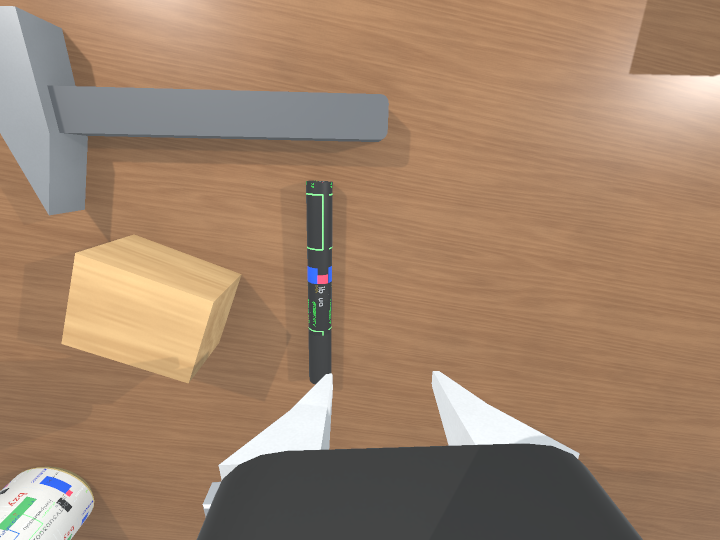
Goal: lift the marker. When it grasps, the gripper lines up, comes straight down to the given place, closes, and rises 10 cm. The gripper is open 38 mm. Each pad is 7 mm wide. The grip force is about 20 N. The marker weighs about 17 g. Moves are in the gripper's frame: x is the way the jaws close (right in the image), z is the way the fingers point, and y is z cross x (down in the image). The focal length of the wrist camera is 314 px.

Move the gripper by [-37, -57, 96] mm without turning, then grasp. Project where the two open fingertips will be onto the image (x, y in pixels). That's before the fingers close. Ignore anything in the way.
[277, 201] and [339, 200]

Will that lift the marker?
Yes.

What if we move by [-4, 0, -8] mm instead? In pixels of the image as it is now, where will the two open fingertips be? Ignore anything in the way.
[319, 394] and [425, 391]

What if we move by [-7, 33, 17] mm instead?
[322, 416] and [404, 414]

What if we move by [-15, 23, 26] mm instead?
[306, 386] and [385, 384]

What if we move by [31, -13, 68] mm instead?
[392, 283] and [457, 281]
